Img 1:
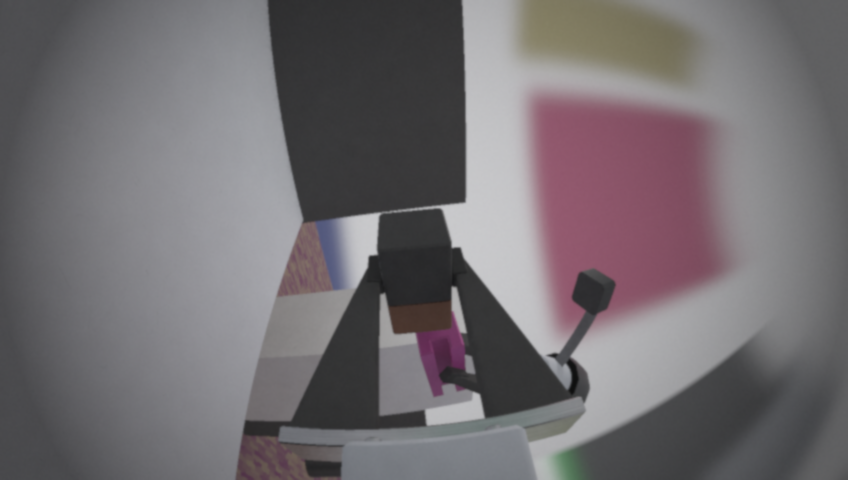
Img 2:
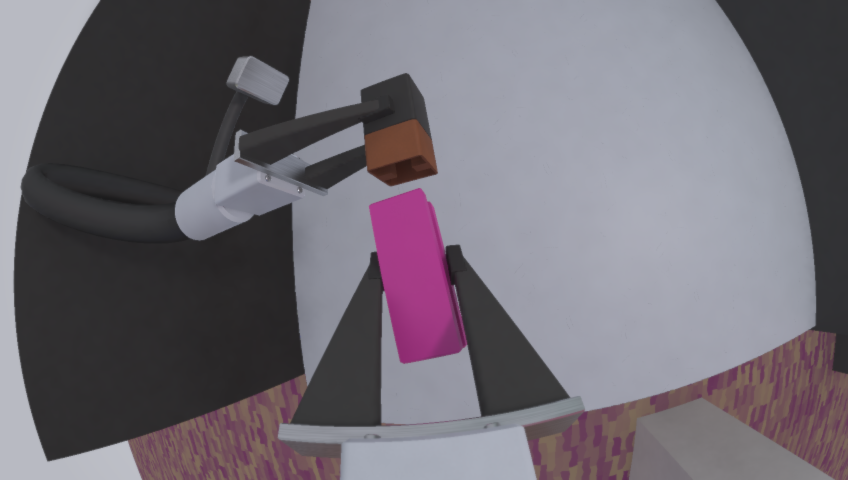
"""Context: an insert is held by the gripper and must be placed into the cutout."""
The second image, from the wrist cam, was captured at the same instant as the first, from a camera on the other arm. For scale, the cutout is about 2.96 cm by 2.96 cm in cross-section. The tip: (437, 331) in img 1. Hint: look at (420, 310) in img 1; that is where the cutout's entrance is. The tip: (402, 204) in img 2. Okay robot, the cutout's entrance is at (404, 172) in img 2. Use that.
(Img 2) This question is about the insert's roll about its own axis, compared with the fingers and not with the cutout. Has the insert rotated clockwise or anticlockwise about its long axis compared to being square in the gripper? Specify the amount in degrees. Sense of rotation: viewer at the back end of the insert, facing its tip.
anticlockwise, 15 deg
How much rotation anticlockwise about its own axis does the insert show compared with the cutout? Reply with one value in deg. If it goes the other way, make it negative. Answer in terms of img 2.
-5
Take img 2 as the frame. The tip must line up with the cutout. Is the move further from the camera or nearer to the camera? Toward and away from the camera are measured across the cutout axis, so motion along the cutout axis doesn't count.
further
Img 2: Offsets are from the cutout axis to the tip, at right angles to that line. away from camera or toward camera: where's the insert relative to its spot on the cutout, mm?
toward camera, 8.6 mm
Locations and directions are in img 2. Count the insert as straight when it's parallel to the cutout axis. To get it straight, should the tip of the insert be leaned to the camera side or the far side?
Lean it 7° to the camera side.
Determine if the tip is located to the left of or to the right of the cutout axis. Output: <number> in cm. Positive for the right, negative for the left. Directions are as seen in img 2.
-0.33
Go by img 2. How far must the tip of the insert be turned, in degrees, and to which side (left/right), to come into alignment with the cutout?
4 degrees, right
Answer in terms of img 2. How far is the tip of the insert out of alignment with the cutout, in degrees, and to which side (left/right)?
4 degrees, left
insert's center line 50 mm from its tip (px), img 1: (443, 365)
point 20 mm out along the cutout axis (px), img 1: (422, 331)
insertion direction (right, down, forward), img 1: [-0.06, -0.82, -0.57]
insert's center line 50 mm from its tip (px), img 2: (423, 298)
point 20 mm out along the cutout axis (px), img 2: (409, 205)
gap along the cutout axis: 2.16 cm
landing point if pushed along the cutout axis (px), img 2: (397, 167)
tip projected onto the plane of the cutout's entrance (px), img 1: (436, 308)
